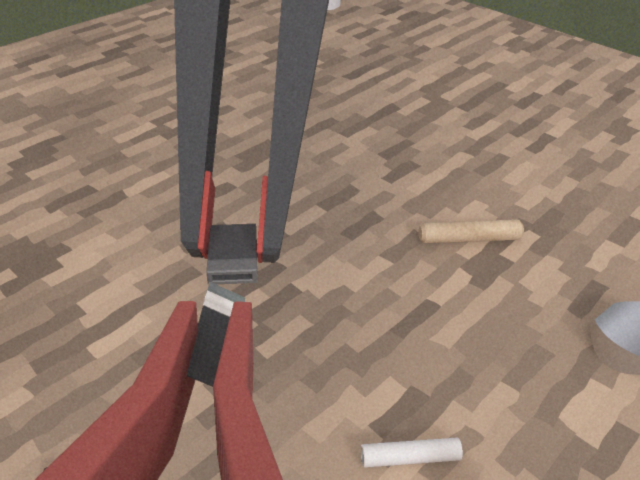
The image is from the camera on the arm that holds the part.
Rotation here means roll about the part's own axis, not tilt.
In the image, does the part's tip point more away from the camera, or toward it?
away
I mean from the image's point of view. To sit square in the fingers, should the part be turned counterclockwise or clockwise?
counterclockwise
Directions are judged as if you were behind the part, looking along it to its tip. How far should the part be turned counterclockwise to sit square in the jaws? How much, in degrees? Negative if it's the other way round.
29
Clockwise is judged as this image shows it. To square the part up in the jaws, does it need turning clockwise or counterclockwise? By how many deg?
counterclockwise, 29 degrees
